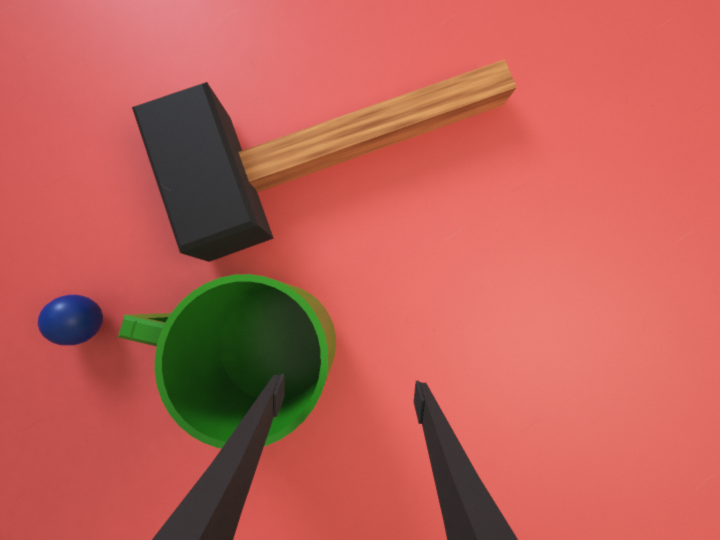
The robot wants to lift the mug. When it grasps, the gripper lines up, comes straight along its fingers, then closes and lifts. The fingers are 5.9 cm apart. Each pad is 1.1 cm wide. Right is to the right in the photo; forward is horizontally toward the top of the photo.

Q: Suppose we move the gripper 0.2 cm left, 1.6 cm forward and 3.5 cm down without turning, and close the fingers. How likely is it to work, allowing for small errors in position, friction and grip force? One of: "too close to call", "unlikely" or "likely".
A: likely

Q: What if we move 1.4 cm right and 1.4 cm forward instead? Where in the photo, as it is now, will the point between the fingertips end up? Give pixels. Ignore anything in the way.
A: (379, 356)

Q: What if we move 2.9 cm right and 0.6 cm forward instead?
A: (413, 374)

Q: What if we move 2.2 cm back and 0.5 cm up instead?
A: (349, 443)
